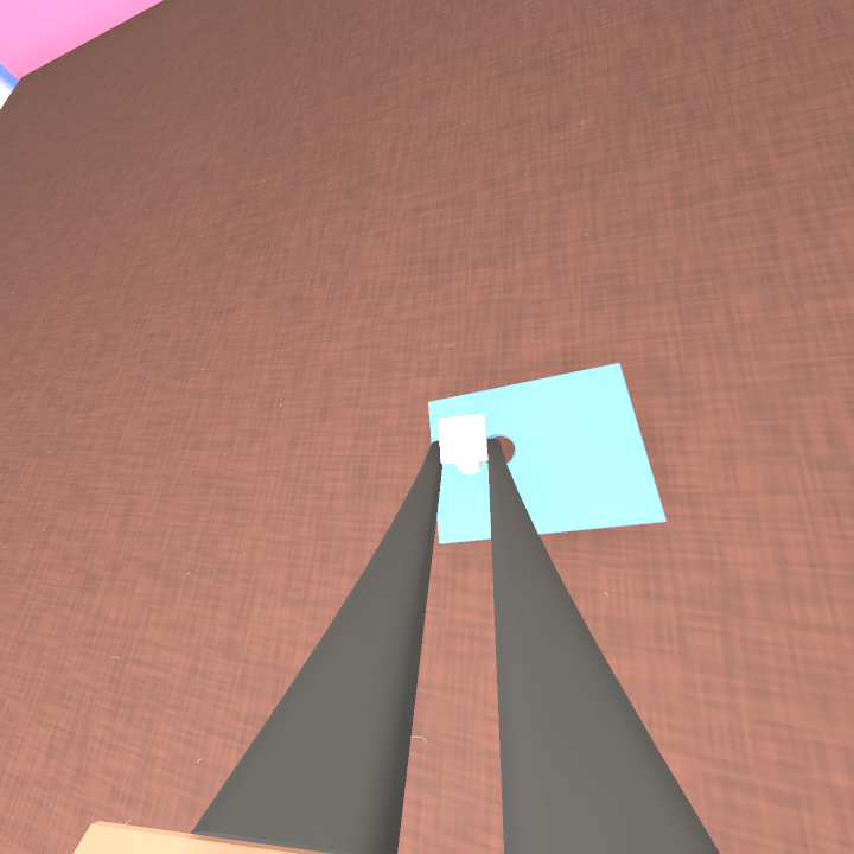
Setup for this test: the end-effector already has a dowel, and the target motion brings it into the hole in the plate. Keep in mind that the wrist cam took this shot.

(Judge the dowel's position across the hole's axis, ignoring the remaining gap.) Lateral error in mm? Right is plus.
-12 mm
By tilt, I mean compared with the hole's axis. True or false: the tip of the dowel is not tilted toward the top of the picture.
False
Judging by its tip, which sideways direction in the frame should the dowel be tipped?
Right
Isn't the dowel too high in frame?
No
